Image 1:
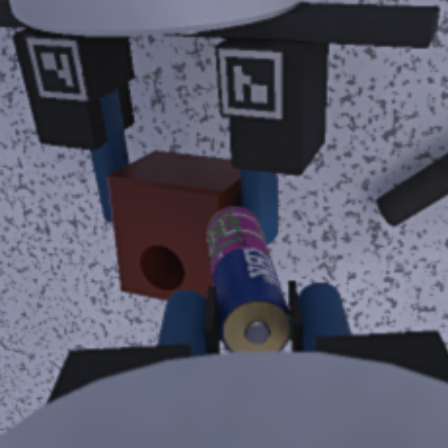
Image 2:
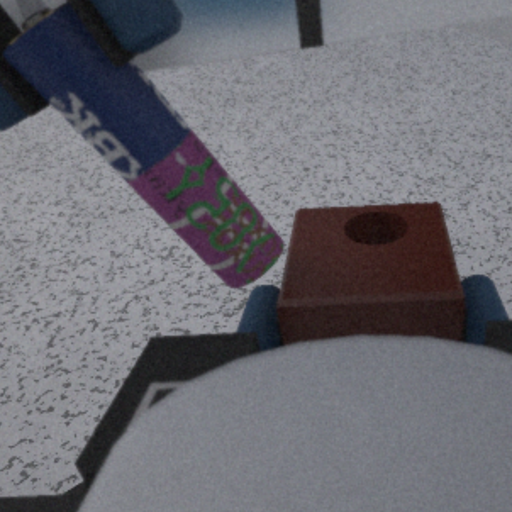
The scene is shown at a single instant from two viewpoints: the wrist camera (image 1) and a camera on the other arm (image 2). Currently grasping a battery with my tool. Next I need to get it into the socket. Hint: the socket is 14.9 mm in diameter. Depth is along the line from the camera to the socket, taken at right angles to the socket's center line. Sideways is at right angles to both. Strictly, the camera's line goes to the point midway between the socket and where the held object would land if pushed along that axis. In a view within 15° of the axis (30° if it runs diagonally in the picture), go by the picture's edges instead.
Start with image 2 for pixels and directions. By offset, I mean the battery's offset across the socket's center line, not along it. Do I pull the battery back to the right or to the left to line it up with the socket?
right
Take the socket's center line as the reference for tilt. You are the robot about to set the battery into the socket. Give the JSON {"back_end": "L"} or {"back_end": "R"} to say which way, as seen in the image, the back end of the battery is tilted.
{"back_end": "L"}
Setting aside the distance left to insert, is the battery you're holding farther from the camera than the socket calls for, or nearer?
Nearer
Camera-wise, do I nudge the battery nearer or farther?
farther
